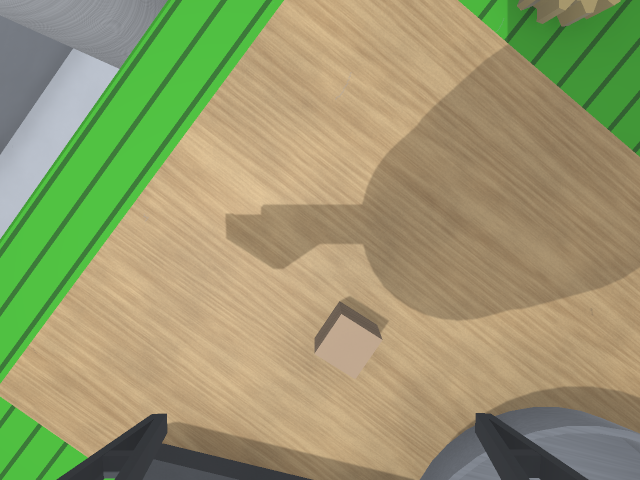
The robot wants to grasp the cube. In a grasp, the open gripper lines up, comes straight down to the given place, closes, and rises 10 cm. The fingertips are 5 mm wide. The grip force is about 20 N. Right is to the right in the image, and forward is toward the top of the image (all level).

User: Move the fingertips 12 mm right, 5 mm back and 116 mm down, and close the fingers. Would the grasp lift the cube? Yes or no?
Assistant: No

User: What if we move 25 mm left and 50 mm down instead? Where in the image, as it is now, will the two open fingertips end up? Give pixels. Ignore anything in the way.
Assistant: (136, 355) and (366, 355)

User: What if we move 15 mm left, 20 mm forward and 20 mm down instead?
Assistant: (133, 326) and (409, 326)

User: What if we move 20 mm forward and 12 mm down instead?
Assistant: (175, 338) and (466, 337)

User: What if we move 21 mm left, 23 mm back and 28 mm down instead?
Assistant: (129, 448) and (383, 448)

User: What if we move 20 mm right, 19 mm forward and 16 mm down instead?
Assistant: (248, 335) and (530, 335)
